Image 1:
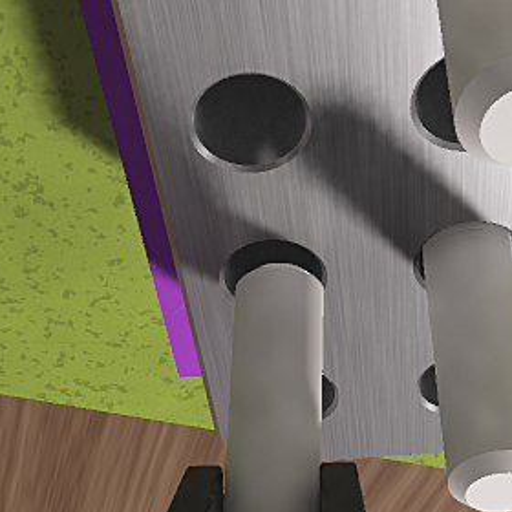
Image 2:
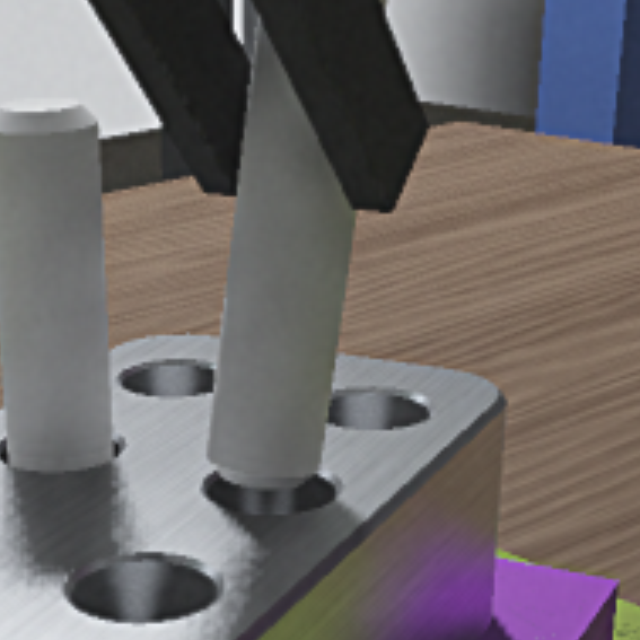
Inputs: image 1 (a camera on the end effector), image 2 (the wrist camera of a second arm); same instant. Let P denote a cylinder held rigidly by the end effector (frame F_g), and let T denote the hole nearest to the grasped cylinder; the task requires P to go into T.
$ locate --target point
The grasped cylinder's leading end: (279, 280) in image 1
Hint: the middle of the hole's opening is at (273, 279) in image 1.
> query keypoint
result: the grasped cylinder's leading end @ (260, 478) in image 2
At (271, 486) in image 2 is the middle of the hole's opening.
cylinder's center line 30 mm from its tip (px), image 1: (273, 463)
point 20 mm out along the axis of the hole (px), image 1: (273, 383)
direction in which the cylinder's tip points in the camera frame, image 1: [0.06, -0.90, 0.44]
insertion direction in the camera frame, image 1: [0.03, -0.81, 0.59]
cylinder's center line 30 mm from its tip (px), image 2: (295, 208)
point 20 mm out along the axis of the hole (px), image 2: (271, 314)
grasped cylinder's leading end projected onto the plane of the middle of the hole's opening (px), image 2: (260, 486)
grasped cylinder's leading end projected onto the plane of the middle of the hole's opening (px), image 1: (279, 275)
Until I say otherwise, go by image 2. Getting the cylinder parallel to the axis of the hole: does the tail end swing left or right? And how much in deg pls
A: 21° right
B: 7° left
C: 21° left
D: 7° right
B
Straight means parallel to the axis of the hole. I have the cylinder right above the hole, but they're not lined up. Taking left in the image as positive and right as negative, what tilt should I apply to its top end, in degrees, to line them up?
7°
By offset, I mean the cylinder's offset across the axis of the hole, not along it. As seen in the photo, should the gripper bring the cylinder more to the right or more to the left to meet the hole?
It should bring it more to the right.
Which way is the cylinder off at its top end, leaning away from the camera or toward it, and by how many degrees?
Away from the camera, 8°
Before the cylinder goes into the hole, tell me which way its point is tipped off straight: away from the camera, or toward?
Toward
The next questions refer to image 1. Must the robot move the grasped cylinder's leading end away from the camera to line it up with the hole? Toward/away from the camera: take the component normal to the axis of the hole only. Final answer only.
yes
